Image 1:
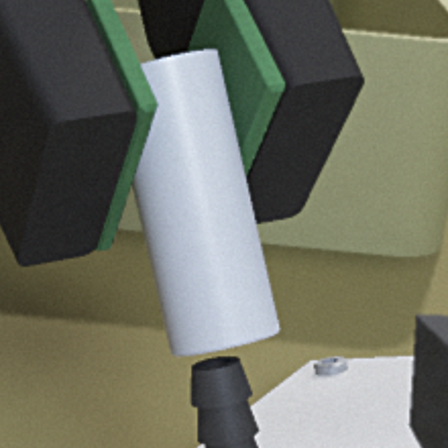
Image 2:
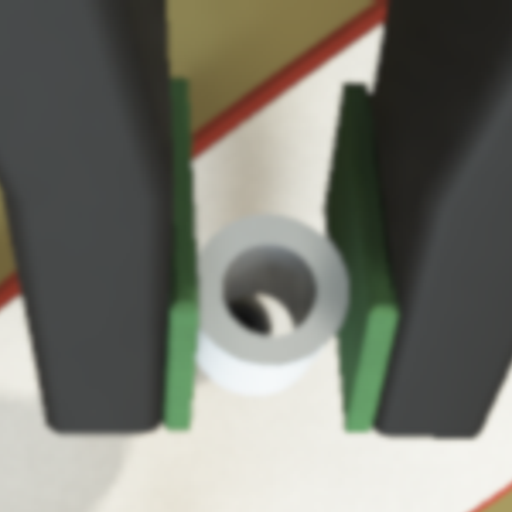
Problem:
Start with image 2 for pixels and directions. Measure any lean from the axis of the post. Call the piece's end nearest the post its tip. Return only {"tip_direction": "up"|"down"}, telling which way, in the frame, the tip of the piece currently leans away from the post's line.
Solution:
{"tip_direction": "down"}
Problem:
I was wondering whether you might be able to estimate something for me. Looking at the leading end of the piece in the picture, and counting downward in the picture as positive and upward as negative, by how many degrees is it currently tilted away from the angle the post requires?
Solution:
+9°
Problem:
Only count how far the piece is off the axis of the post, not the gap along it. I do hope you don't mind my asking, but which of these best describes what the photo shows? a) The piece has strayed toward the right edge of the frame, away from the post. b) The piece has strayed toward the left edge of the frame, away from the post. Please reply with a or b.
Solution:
a
